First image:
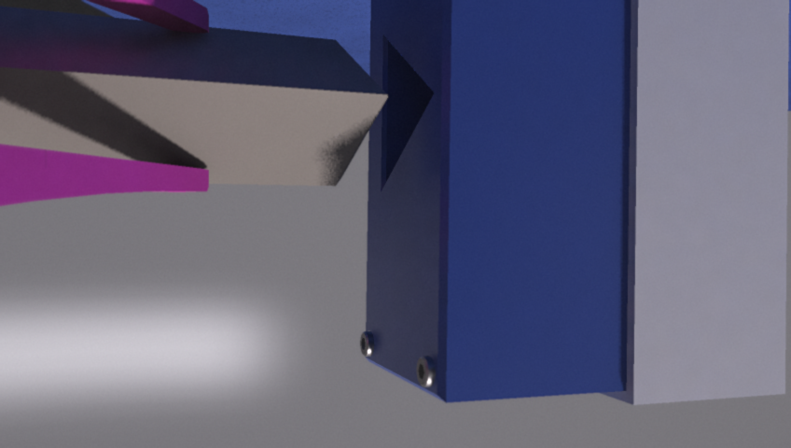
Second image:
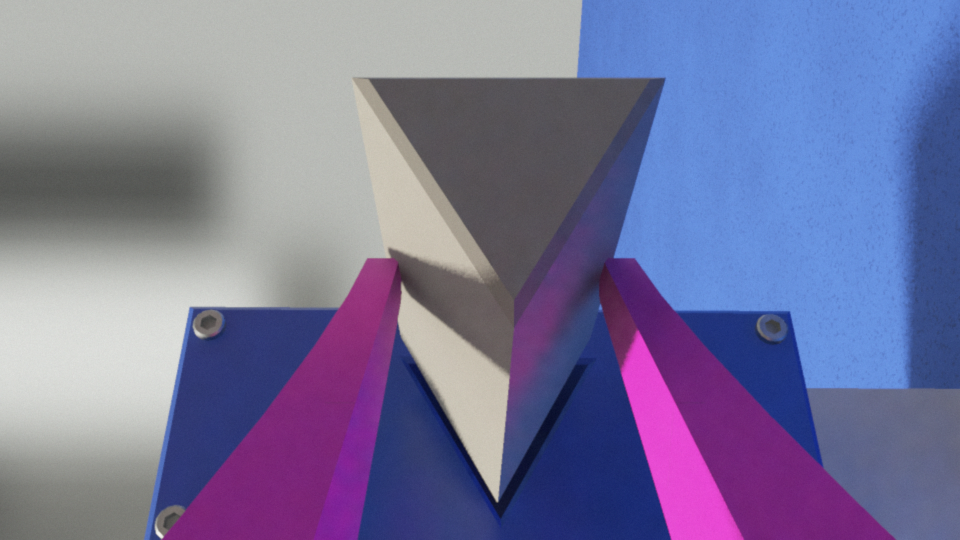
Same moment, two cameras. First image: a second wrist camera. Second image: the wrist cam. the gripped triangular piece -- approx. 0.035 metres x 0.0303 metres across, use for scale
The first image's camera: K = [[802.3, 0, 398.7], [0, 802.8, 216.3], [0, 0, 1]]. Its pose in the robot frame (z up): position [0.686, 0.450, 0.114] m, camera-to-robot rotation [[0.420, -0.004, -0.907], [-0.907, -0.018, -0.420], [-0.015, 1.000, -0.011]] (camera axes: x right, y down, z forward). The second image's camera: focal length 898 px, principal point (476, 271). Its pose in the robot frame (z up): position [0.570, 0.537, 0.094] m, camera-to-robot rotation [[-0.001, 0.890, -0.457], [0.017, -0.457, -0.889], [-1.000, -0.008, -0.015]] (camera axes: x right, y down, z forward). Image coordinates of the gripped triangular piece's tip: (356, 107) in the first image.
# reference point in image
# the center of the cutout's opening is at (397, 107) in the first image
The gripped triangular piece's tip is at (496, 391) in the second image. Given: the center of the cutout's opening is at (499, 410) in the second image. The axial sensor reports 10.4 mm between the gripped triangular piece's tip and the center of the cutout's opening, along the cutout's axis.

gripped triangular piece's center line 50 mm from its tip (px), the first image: (126, 93)
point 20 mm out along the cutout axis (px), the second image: (503, 364)
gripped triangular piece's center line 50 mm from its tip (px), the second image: (503, 264)
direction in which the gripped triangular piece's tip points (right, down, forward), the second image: [0.00, 0.45, 0.89]
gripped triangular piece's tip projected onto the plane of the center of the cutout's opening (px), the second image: (494, 414)
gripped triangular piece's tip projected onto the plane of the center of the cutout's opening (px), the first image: (398, 110)

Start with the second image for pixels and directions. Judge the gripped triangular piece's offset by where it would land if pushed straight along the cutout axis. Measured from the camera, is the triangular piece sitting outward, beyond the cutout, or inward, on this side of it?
Inward

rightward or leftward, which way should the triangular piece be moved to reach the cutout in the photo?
rightward

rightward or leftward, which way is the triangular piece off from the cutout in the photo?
leftward

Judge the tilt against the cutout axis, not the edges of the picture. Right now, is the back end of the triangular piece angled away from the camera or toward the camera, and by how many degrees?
Toward the camera, 5.1 degrees

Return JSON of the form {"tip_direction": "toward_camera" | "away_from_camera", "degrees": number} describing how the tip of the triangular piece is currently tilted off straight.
{"tip_direction": "away_from_camera", "degrees": 5.1}

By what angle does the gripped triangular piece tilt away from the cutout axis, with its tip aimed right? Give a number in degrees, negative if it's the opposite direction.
0.5

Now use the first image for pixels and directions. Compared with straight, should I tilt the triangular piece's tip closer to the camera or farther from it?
Closer to the camera.
